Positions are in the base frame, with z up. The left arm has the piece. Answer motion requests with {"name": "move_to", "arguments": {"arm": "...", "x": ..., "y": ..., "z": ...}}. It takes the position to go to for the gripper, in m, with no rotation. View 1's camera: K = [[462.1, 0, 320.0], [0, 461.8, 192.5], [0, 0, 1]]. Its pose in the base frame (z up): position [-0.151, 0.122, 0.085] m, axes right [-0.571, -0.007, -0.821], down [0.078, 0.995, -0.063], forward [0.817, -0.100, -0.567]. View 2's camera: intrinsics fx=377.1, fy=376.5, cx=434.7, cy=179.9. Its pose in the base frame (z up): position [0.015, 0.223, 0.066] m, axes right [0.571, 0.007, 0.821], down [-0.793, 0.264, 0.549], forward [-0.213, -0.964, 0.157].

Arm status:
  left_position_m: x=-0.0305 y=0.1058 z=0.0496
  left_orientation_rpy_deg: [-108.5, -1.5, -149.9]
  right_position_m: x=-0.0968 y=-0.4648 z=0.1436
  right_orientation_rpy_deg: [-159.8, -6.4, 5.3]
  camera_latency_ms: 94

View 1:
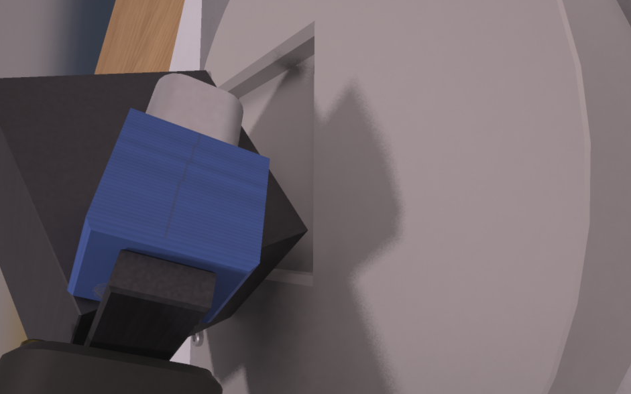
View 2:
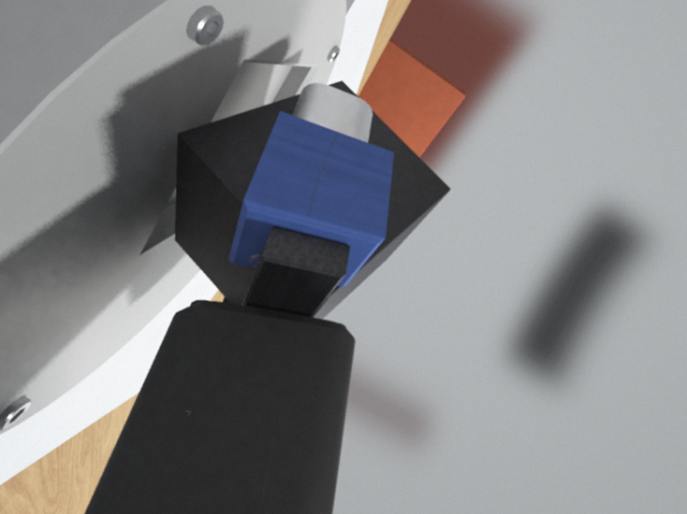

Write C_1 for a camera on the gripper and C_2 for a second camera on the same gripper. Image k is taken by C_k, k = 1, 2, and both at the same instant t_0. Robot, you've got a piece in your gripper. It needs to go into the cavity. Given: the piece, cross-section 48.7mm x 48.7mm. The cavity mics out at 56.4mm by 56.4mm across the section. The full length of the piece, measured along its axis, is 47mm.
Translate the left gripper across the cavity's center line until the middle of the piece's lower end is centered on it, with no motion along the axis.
{"name": "move_to", "arguments": {"arm": "left", "x": -0.0327, "y": 0.0956, "z": 0.0496}}
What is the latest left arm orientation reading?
[-108.5, -1.5, -149.9]
